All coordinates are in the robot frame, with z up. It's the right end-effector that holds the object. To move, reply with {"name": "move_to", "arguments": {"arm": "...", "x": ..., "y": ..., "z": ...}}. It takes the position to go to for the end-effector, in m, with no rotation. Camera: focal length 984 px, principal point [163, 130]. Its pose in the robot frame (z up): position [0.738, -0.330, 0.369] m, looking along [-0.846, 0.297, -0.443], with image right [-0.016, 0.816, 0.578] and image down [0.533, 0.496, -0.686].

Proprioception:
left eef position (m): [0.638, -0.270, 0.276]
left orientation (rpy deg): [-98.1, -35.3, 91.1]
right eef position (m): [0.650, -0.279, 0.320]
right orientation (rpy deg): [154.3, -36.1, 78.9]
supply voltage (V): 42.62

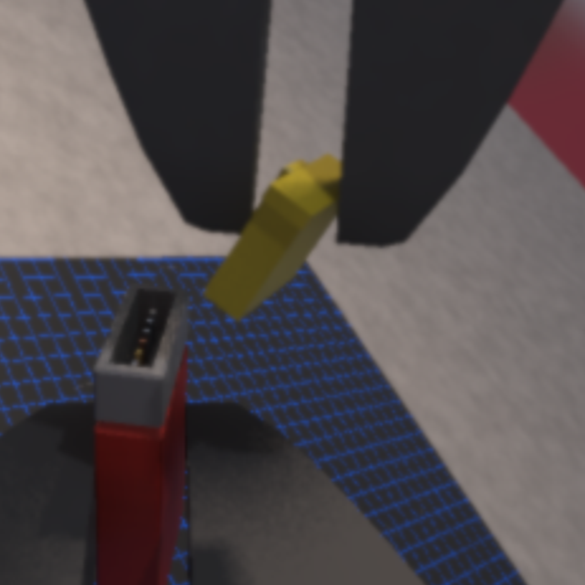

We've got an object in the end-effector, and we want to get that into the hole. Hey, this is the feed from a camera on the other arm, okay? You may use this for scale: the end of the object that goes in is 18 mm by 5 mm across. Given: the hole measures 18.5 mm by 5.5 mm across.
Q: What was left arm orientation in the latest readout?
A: [-98.1, -35.3, 91.1]
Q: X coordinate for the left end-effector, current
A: 0.638 m
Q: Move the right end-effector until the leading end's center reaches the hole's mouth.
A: {"name": "move_to", "arguments": {"arm": "right", "x": 0.643, "y": -0.282, "z": 0.302}}
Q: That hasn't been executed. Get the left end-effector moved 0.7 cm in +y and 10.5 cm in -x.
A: {"name": "move_to", "arguments": {"arm": "left", "x": 0.533, "y": -0.263, "z": 0.276}}
